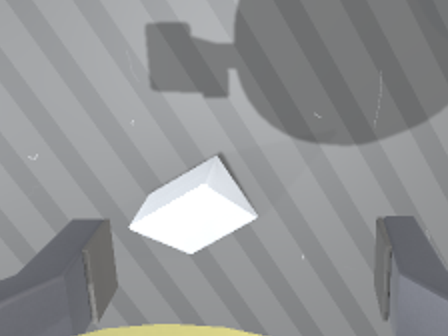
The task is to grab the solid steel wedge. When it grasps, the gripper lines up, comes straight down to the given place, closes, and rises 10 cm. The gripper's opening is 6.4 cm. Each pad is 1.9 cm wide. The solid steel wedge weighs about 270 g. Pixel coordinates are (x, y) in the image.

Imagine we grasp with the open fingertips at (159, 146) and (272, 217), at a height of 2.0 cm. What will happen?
It swings in the fingers, since they grip too far from its center of mass.
